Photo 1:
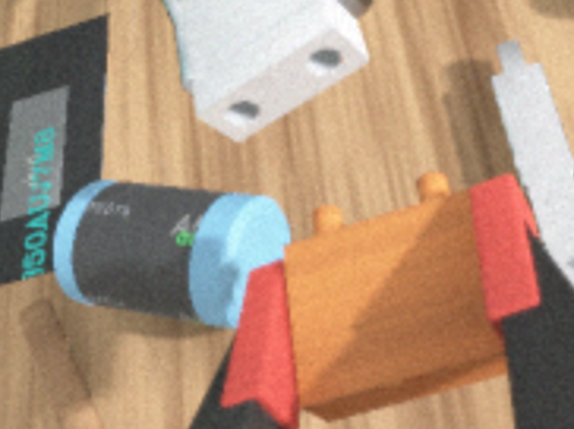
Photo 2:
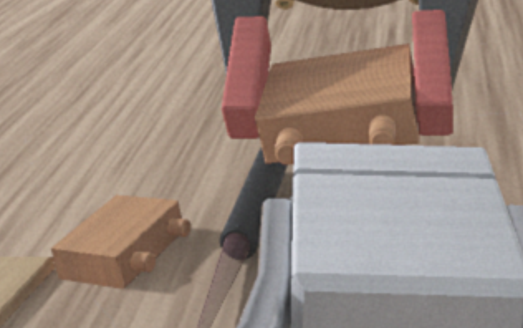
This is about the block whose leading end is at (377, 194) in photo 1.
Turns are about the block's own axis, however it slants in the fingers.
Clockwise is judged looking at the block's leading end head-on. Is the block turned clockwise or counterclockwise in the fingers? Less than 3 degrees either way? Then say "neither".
Counterclockwise
